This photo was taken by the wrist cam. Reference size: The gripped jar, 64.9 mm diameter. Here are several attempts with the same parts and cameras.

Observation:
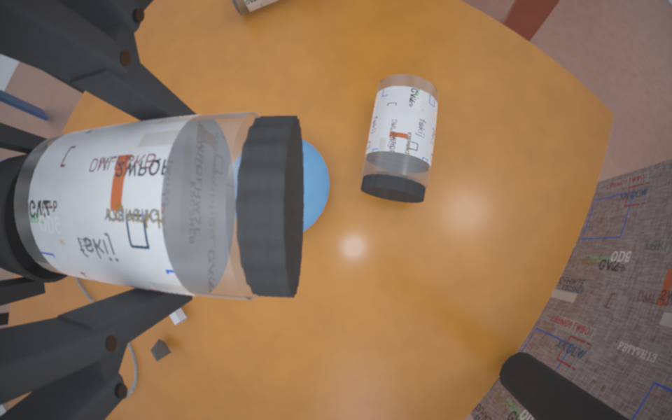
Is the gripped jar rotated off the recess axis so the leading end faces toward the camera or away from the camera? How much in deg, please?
0 degrees

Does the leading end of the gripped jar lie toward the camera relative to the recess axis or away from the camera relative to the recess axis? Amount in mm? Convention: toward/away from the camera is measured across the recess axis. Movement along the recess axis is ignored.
Toward, 7 mm
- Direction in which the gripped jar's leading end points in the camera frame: [-1.00, -0.01, -0.03]
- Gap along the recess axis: 21 mm

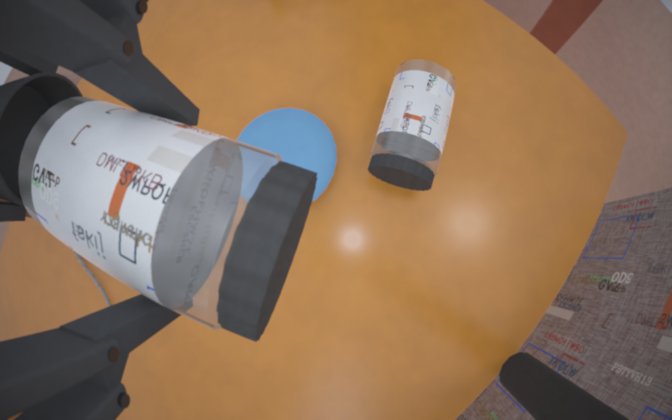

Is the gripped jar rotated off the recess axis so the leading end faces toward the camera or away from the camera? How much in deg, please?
Away, 1 degree

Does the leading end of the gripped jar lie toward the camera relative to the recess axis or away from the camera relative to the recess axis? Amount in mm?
Away, 2 mm
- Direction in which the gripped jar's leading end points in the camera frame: [-0.94, -0.33, -0.02]
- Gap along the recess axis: 22 mm
